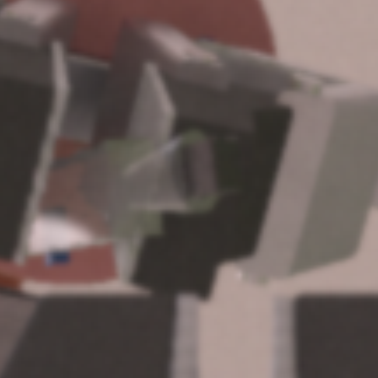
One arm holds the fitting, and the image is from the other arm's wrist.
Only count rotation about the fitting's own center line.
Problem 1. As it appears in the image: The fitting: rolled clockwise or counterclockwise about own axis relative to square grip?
counterclockwise
